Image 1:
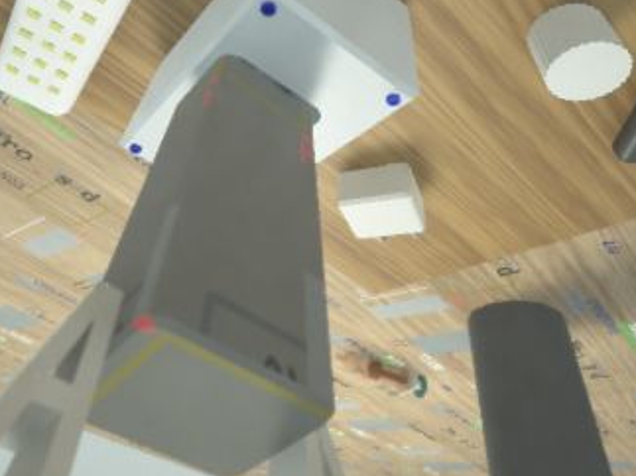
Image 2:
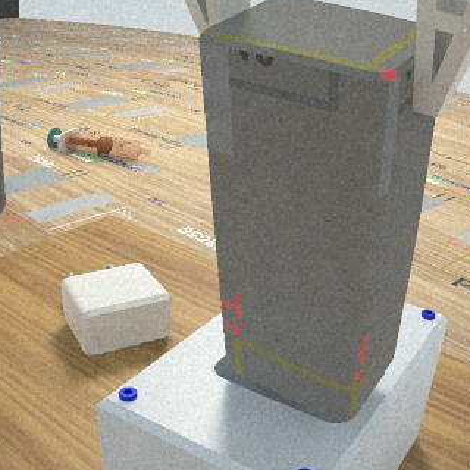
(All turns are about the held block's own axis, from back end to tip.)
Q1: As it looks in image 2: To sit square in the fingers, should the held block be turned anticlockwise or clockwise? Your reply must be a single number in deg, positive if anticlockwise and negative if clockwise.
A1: 0.0
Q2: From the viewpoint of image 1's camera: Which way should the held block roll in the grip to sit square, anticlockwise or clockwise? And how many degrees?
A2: 0.0 deg
